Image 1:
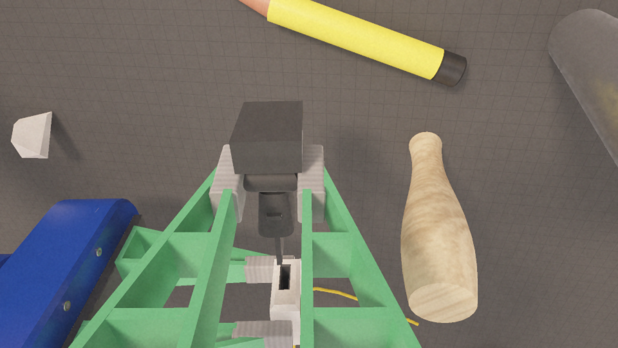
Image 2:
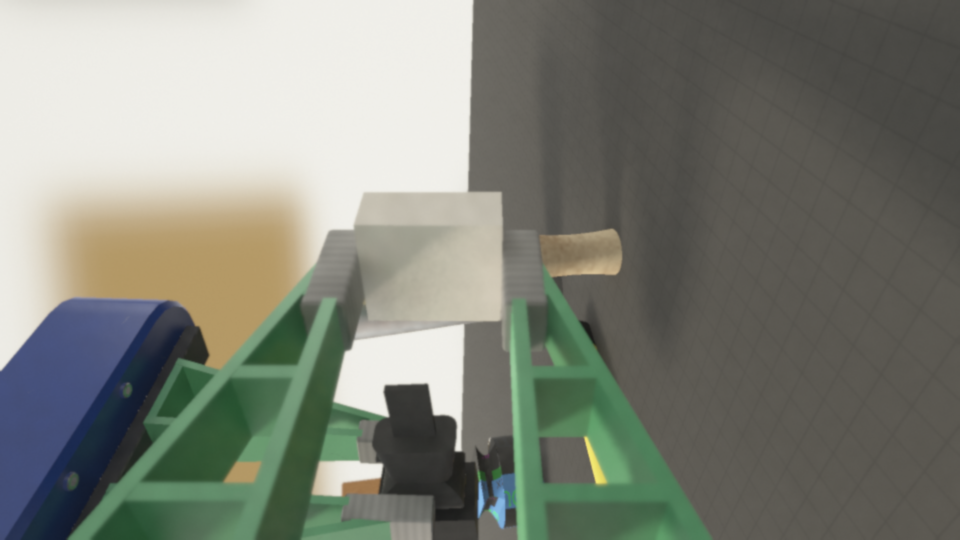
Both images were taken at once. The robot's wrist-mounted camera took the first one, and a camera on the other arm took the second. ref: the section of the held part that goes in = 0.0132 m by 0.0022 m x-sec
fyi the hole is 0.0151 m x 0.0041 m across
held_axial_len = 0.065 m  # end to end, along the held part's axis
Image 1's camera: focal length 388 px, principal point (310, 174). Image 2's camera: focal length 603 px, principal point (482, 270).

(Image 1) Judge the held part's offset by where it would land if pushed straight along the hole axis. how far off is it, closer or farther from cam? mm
closer, 12.9 mm
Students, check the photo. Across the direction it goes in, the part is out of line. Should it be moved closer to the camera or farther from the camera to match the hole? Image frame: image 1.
Farther
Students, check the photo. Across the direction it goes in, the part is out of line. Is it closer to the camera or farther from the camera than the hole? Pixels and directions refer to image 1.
Closer
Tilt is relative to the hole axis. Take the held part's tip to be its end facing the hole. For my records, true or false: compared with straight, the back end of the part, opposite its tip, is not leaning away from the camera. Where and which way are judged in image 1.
False
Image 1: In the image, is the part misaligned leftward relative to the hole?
Yes
